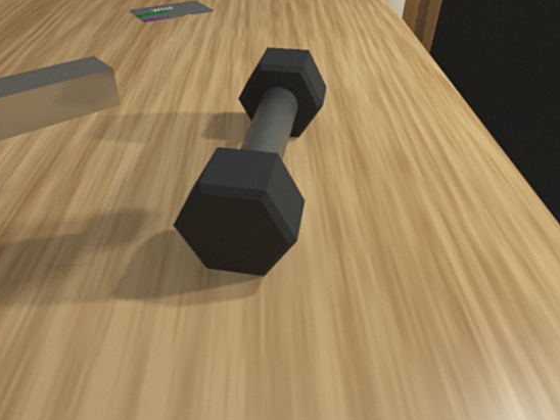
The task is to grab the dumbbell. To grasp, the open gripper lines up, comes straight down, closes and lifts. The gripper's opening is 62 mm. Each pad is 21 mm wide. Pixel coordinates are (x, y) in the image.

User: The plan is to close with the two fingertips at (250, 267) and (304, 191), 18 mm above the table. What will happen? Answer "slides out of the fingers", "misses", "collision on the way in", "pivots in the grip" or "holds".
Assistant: pivots in the grip
